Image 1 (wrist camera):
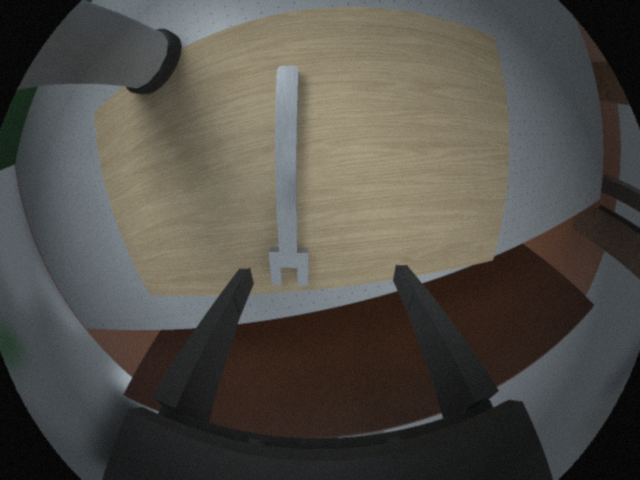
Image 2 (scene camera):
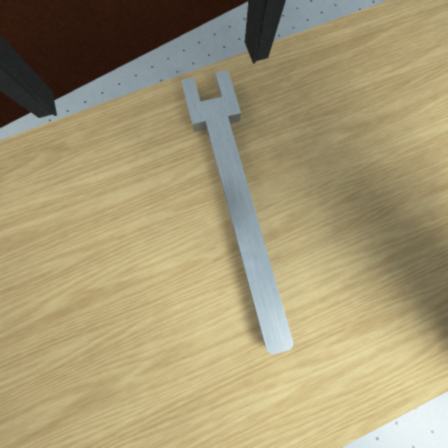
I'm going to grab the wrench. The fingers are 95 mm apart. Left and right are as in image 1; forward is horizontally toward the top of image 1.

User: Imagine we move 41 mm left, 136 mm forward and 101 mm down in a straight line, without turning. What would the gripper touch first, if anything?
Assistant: Nothing
